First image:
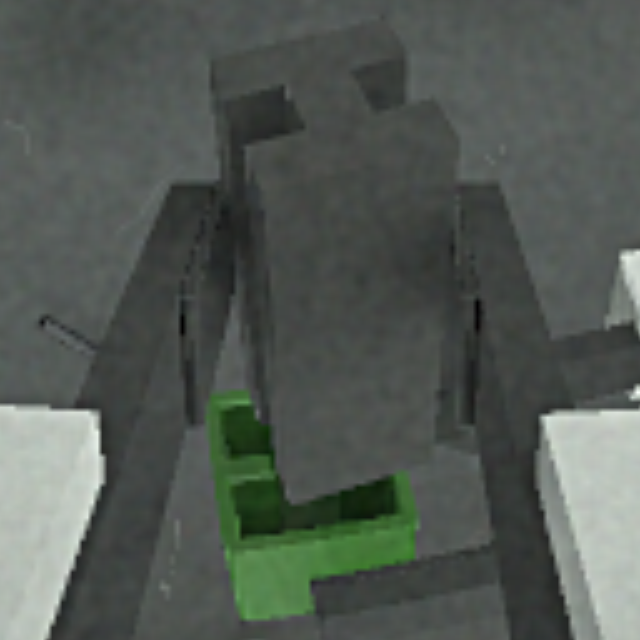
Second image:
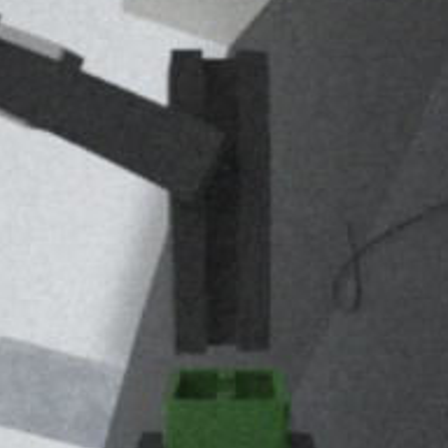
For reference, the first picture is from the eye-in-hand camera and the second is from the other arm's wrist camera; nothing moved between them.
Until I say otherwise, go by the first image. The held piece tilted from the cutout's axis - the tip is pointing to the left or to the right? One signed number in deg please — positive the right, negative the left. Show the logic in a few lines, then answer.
Tip at (337, 426)
50 mm back along its center line: (331, 197)
If it were straight, that would be at (327, 197)
The difference has a component of 3.8 px to the right
At about 8.9 px/mm, that's 3.8 / 8.9 = 0.4 mm
Its rear end leans asin(0.4 / 50) = 0° that way
So: 0
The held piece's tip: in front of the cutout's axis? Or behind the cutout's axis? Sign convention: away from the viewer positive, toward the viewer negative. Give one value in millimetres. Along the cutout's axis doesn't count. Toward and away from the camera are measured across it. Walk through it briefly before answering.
The first image: tip at (337, 426), cutout at (306, 458)
The second image: tip at (217, 341), cutout at (226, 383)
Let g be the gap along the axis, d the offset away from the first image's camera, and s the offset to the right in the first image
s ≈ 4.7 mm
In the first image it looks 4.3 mm out along the axis: 0.49 g + 0.87 d - 0.02 s = 4.3
In the second image it looks 9.9 mm out along the axis: 0.96 g - 0.04 d - 0.29 s = 9.9
Solving: g = 11.7 mm, d = -1.5 mm
So: -1.5
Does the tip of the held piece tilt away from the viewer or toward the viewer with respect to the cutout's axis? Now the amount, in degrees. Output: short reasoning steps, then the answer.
Tip at (337, 426)
50 mm back along its center line: (331, 197)
If it were straight, that would be at (327, 197)
The difference has a component of 0.9 px toward the viewer
At about 6.55 px/mm, that's 0.9 / 6.55 = 0.1 mm
Its rear end leans asin(0.1 / 50) = 0° that way
So: 0°
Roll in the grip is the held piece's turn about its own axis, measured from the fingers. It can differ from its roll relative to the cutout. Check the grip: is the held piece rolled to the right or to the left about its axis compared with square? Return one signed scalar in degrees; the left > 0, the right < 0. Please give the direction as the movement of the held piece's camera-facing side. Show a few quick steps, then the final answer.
Across its tip, its midline runs from (268, 446) to (404, 405)
Square in the fingers, that would run from (264, 425) to (409, 425)
So it's rolled about 20° to the right
So: -20
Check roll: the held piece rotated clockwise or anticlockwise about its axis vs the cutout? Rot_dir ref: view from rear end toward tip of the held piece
anticlockwise
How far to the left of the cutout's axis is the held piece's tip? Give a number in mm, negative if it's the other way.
-4.7
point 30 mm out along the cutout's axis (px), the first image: (297, 348)
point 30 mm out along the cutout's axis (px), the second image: (226, 262)
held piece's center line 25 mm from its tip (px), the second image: (216, 234)
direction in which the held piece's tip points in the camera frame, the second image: [0.01, 0.98, 0.19]
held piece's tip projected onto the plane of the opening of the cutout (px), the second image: (217, 389)
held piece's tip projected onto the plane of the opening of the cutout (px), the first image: (338, 465)
